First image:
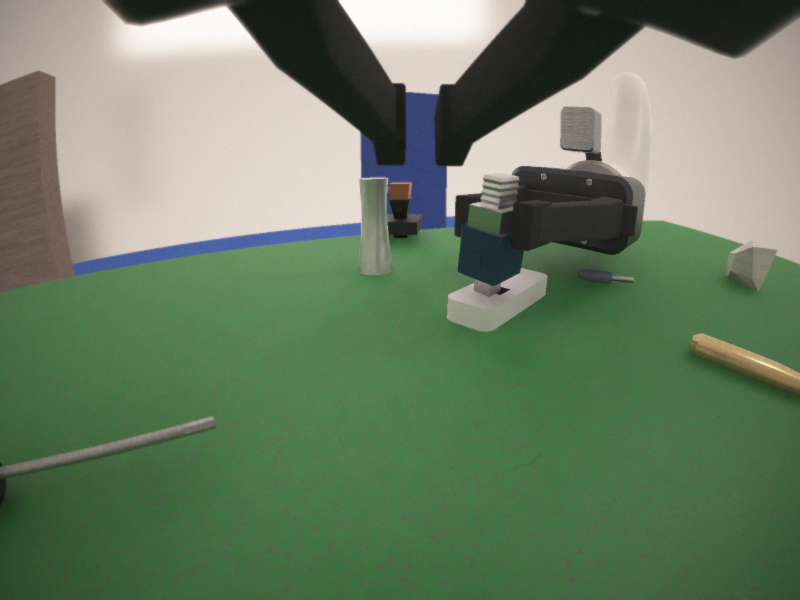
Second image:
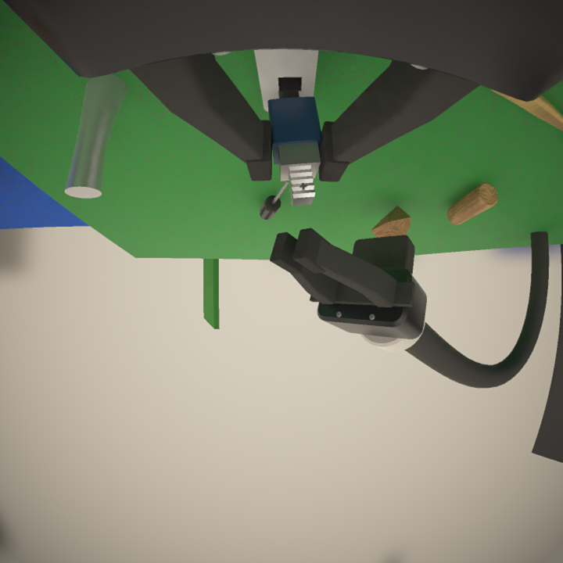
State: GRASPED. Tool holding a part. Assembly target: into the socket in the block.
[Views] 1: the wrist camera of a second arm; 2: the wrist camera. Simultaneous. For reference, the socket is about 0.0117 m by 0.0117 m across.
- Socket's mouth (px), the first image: [496, 289]
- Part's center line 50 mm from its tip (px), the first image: [499, 197]
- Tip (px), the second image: [288, 95]
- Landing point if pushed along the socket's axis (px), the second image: [287, 93]
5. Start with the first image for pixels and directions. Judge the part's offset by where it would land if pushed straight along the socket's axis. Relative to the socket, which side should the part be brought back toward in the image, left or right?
Right
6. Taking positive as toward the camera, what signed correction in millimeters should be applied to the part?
-6.9 mm
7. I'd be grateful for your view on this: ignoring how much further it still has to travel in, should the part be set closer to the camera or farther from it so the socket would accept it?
farther
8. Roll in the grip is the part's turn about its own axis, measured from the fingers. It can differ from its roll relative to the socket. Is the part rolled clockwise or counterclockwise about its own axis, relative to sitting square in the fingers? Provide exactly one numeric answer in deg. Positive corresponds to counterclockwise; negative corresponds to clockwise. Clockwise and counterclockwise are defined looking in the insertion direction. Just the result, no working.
0
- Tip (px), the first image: [486, 291]
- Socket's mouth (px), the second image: [290, 84]
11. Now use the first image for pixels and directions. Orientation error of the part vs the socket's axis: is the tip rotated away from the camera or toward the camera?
Away
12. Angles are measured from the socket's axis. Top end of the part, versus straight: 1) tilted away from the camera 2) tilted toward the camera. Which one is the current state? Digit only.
2
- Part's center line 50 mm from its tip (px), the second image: [300, 180]
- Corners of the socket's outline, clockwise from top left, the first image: [481, 289], [492, 284], [510, 289], [500, 295]
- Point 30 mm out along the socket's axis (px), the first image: [500, 235]
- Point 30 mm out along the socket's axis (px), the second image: [290, 132]
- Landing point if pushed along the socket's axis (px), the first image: [486, 293]
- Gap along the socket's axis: 1.2 mm
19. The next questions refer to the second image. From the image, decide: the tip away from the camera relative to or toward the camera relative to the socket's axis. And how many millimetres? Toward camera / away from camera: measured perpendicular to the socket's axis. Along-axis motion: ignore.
Away, 8.6 mm
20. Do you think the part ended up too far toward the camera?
No
